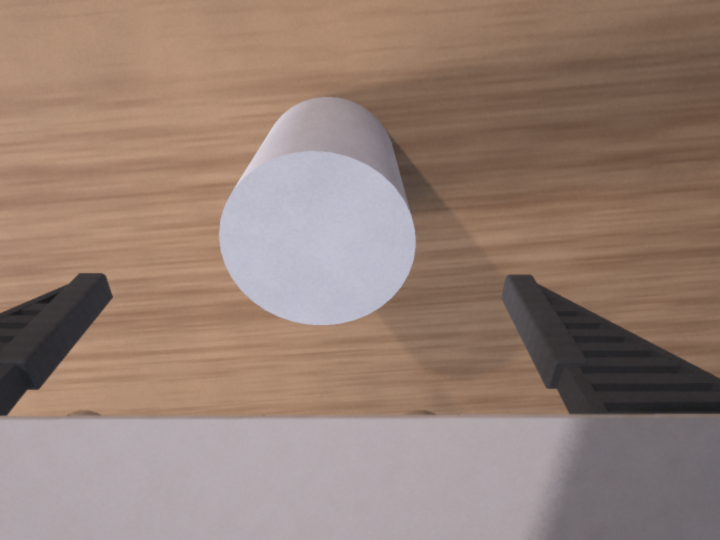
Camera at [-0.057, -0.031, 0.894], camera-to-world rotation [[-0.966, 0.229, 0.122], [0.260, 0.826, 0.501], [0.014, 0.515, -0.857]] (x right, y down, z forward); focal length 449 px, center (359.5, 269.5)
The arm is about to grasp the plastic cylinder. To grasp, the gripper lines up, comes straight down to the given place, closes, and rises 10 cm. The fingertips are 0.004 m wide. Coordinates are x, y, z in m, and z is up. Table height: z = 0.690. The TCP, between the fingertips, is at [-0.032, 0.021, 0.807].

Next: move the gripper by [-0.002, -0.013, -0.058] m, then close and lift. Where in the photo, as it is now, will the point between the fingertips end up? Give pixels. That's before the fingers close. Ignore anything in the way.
[316, 154]

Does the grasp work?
No.
